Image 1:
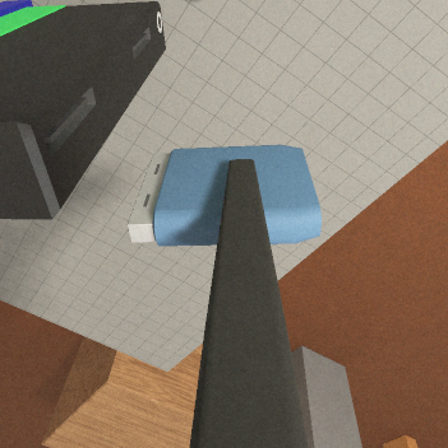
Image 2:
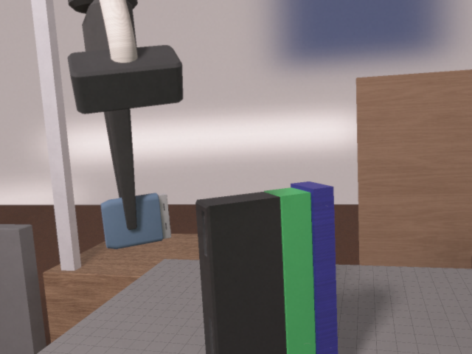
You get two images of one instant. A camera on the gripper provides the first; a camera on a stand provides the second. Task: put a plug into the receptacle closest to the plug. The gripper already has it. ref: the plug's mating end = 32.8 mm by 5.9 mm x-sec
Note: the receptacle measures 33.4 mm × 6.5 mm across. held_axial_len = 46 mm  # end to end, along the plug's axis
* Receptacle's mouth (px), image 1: (73, 117)
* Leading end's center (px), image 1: (143, 192)
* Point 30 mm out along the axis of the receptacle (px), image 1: (173, 115)
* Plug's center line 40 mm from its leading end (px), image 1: (287, 188)
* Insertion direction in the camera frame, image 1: [-0.99, 0.02, 0.10]
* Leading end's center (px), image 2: (168, 215)
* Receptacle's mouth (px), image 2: (204, 233)
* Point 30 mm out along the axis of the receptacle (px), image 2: (163, 239)
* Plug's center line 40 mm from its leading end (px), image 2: (112, 224)
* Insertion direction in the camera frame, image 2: [0.92, -0.10, 0.37]
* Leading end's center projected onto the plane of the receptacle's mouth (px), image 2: (196, 211)
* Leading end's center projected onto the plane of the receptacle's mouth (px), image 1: (70, 192)
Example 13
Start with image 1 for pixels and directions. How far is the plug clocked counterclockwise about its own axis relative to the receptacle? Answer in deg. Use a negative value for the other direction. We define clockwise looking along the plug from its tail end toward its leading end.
-0.9
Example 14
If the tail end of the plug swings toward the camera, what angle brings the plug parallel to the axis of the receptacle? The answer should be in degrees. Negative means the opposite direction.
1.2
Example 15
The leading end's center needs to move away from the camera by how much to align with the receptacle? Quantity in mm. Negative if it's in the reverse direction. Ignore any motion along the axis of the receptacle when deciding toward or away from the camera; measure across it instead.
2
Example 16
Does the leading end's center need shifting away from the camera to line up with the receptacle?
Yes
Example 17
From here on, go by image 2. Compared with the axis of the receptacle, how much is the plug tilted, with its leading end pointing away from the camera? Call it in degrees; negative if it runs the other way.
0.2
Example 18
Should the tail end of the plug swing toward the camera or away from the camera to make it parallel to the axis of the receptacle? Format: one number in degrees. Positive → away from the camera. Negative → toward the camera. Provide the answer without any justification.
0.2
